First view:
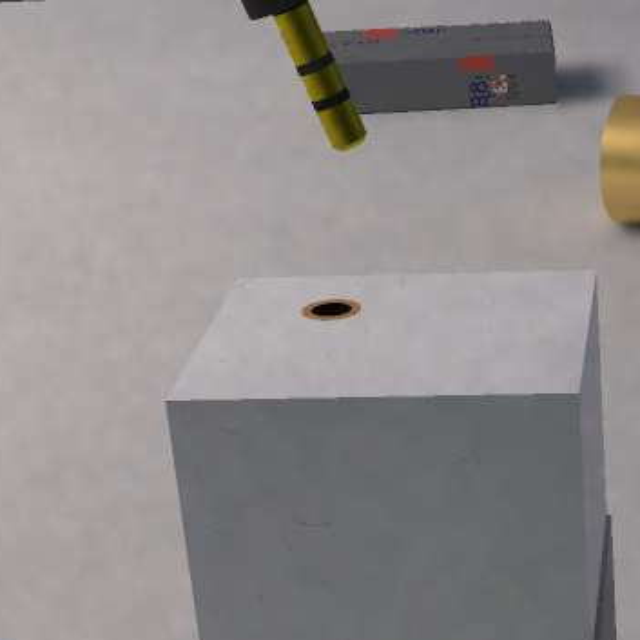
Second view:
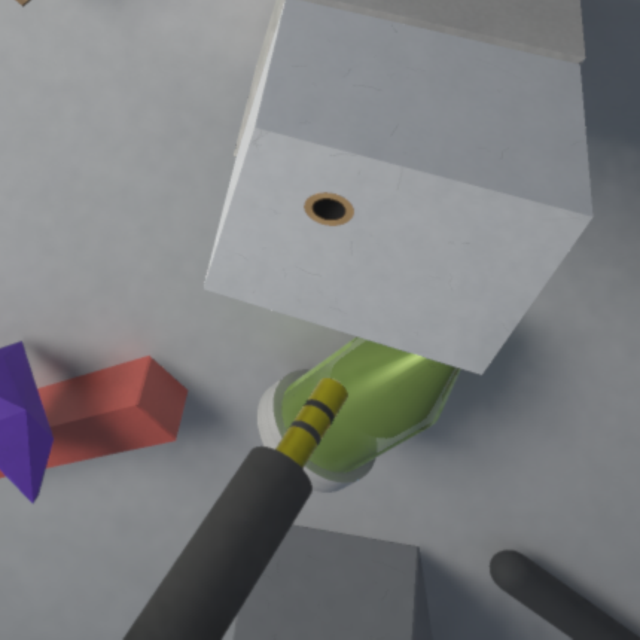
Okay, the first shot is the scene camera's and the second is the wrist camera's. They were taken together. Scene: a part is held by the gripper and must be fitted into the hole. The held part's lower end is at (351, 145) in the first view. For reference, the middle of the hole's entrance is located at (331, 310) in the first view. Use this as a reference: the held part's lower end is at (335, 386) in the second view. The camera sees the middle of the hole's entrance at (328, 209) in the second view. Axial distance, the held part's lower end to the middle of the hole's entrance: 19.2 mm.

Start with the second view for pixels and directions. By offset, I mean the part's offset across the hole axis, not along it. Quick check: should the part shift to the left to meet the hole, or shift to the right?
It should shift to the left.

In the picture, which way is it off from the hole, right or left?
right

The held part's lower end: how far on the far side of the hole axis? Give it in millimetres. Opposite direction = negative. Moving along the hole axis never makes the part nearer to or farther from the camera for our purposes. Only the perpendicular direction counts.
9.6

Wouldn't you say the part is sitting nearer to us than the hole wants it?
No
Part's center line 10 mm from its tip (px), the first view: (306, 44)
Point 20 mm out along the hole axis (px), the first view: (311, 113)
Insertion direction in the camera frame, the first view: [0.04, 0.89, 0.45]
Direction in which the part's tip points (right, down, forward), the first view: [0.37, 0.84, 0.40]
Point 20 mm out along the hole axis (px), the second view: (309, 335)
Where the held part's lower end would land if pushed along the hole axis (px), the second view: (351, 264)
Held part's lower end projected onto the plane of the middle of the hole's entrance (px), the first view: (370, 340)

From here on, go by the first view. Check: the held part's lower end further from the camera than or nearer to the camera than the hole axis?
Nearer

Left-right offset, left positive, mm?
-3.5 mm

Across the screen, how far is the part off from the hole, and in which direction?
3.5 mm to the right
